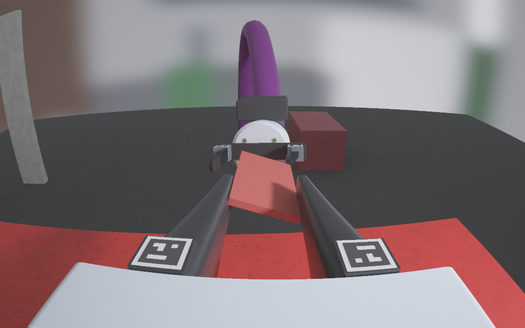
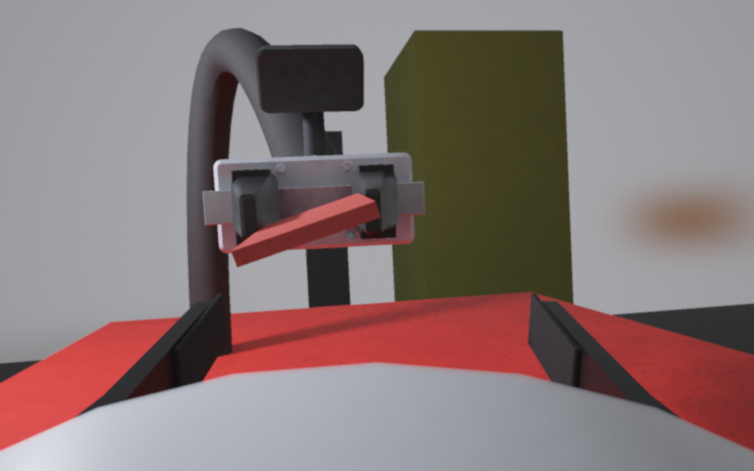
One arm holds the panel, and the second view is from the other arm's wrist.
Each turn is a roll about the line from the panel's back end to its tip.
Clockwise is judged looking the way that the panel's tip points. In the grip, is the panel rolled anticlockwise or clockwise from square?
clockwise
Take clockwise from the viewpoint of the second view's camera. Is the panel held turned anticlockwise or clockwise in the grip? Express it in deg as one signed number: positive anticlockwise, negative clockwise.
+17
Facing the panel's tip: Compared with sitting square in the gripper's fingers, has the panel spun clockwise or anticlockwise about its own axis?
anticlockwise
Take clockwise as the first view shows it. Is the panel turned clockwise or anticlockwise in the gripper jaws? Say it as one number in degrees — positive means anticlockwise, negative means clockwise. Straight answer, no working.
-17
